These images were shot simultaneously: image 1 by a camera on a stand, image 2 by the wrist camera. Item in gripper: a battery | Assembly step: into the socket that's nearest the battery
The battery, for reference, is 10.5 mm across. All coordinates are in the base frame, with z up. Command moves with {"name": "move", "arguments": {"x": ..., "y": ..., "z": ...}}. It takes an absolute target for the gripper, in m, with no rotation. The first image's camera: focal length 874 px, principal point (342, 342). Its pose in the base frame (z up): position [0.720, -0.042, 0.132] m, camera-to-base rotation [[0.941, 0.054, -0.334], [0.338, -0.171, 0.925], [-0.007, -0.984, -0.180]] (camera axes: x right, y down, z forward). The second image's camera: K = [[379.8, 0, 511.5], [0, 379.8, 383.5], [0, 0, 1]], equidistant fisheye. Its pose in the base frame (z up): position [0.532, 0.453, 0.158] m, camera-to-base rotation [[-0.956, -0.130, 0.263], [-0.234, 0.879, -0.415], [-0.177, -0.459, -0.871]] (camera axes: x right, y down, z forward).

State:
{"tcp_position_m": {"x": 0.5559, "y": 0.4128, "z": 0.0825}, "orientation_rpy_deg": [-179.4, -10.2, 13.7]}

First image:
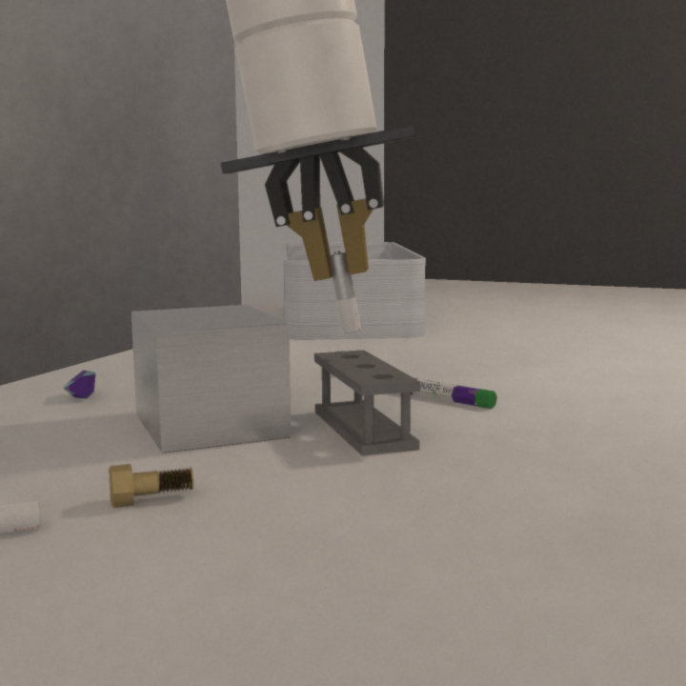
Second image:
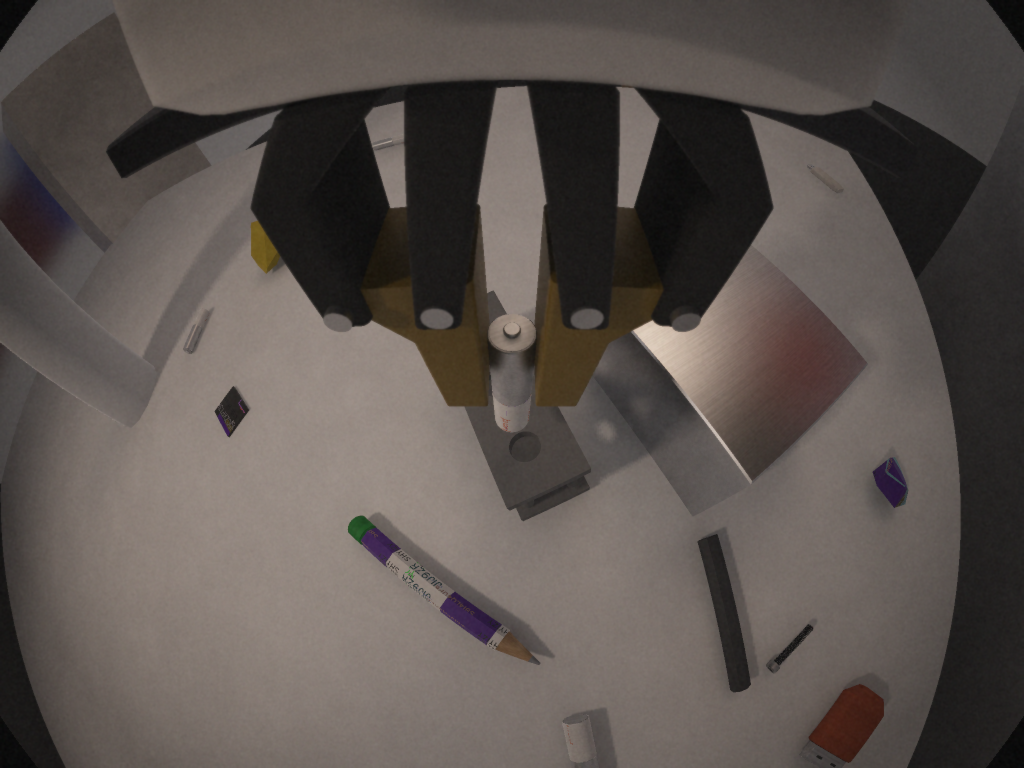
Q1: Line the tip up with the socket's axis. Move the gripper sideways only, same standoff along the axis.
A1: {"name": "move", "arguments": {"x": 0.5531, "y": 0.4169, "z": 0.0825}}
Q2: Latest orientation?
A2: [-179.4, -10.2, 13.7]
